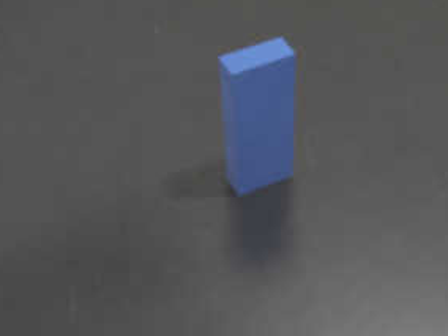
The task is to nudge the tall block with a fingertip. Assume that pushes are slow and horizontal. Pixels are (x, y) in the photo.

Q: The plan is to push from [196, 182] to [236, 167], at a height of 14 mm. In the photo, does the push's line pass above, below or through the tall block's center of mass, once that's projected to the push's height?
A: Through it

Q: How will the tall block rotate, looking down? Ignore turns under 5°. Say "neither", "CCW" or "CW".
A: neither
